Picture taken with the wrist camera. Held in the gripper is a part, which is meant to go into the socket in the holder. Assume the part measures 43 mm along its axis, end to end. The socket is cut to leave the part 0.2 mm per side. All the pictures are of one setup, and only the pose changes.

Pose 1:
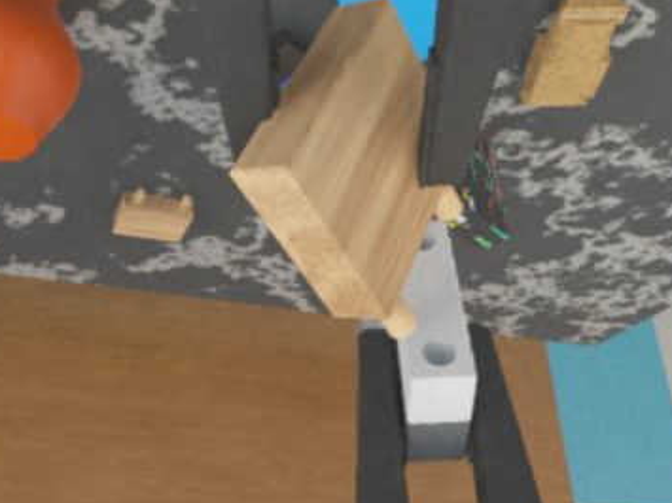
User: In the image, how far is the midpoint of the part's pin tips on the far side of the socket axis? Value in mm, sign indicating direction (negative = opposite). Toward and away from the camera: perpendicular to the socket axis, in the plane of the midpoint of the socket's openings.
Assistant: 3
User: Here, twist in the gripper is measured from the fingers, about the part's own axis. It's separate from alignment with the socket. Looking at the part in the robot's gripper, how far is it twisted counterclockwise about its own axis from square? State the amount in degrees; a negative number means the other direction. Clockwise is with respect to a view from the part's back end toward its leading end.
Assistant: -28
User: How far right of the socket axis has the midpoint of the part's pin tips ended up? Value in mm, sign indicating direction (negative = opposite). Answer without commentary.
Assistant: 0
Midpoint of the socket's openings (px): x=429, y=292
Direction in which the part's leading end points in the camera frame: [0.45, 0.71, 0.54]

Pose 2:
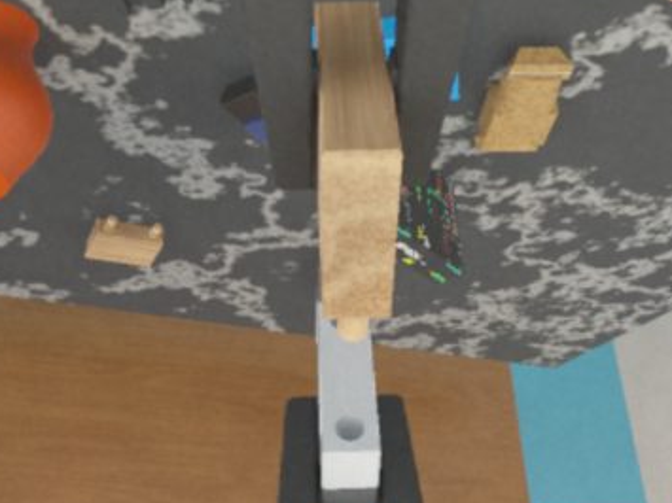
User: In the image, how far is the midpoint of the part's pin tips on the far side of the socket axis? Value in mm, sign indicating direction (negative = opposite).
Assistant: 0
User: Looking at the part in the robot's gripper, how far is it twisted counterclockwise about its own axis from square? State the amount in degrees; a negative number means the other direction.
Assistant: 0
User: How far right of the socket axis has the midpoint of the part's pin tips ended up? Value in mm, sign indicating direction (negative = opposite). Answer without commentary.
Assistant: 0
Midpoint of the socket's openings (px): x=346, y=370
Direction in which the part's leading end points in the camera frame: [-0.01, 0.77, 0.64]

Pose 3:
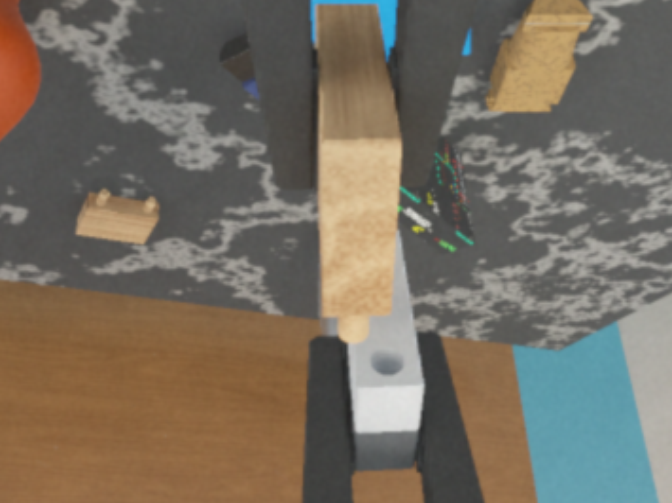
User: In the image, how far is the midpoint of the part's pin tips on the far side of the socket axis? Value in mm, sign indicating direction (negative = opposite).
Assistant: 3
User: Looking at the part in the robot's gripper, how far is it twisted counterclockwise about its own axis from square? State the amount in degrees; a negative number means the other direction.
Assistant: 0
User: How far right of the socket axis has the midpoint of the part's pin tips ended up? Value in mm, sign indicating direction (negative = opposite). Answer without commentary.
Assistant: -5
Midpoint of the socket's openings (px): x=379, y=300
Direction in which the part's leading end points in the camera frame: [0.00, 0.80, 0.60]

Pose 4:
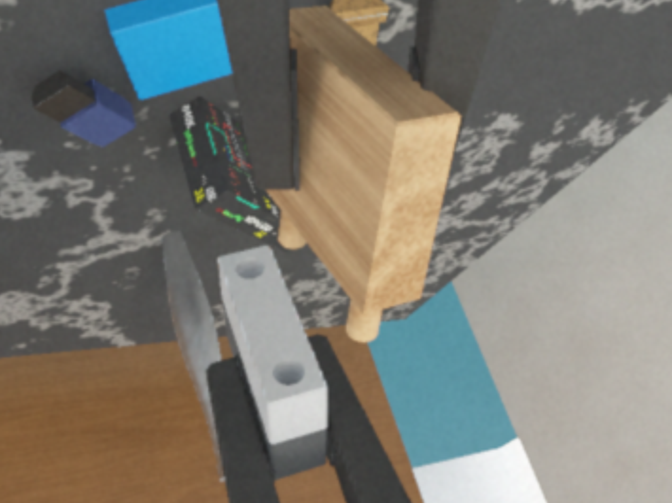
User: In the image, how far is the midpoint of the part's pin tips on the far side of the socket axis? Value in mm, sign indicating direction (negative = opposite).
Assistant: -3
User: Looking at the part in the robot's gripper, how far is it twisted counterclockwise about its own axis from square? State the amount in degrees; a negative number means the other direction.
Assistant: 26
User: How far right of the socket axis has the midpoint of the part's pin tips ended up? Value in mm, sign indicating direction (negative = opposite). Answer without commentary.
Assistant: 10
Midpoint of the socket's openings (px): x=268, y=317
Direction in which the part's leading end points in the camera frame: [-0.12, 0.85, 0.52]

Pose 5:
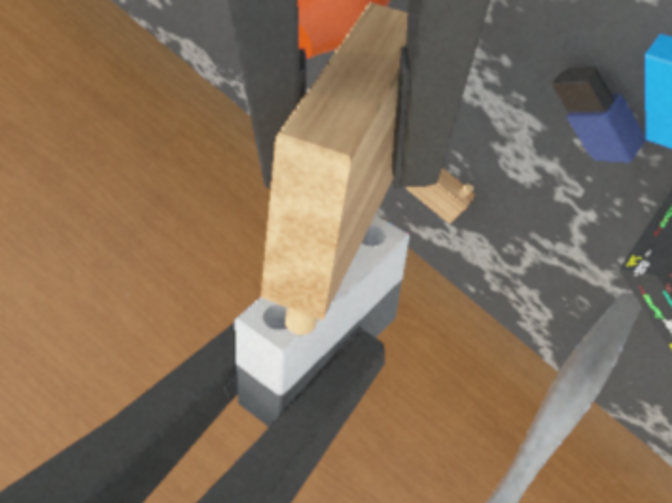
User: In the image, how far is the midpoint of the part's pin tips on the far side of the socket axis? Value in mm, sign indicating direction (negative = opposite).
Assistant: 0
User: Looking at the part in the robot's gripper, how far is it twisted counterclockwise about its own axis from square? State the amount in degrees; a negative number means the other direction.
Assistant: -22
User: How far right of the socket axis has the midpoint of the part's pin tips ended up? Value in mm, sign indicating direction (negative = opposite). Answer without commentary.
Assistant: 0
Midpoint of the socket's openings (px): x=327, y=274
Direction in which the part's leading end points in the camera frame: [-0.12, 0.75, 0.65]

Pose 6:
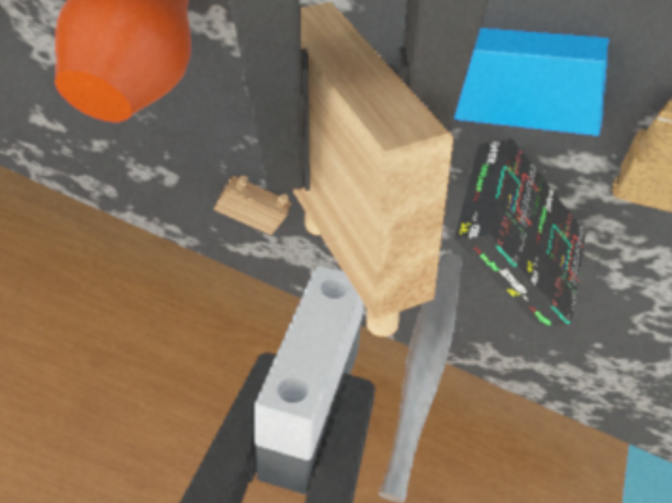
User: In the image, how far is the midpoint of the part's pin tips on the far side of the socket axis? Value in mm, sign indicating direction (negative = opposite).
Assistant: 0
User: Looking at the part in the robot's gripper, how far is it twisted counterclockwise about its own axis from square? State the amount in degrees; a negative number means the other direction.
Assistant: 22
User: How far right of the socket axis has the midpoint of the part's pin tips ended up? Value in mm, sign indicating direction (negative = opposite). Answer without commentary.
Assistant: 5
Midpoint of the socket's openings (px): x=314, y=336
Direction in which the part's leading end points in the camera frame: [-0.01, 0.77, 0.64]

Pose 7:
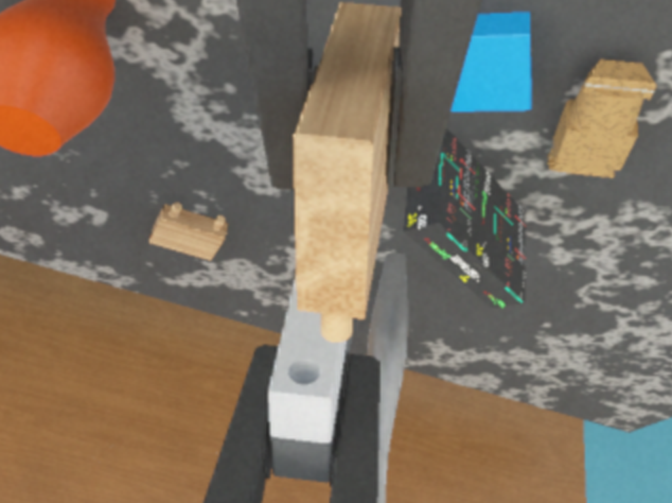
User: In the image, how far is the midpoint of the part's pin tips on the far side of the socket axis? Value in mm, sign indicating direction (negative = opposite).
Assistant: 0
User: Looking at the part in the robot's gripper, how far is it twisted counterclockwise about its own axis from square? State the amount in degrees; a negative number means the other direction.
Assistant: -11
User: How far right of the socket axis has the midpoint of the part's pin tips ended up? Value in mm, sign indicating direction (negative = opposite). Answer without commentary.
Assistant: 6
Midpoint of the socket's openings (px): x=315, y=316
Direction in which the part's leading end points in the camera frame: [-0.01, 0.80, 0.60]

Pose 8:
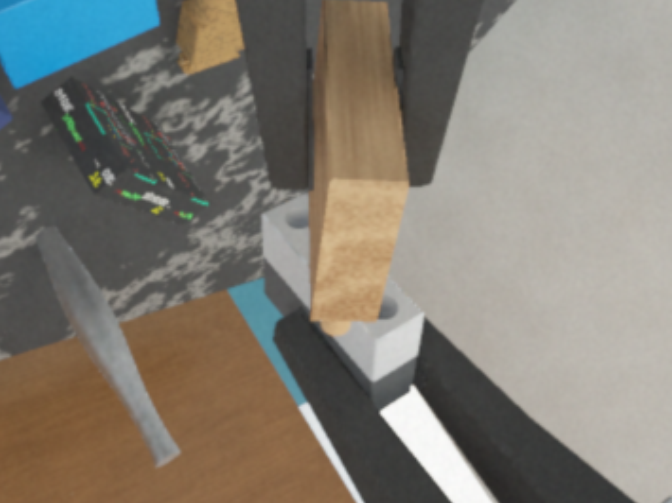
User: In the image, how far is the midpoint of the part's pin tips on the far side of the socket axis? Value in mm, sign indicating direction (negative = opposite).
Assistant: -2
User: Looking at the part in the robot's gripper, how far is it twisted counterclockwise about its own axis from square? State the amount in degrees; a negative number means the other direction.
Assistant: 0
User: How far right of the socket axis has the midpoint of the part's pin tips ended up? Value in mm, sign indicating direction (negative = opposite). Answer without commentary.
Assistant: -1
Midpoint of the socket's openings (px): x=338, y=260
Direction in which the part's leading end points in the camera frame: [-0.10, 0.68, 0.73]
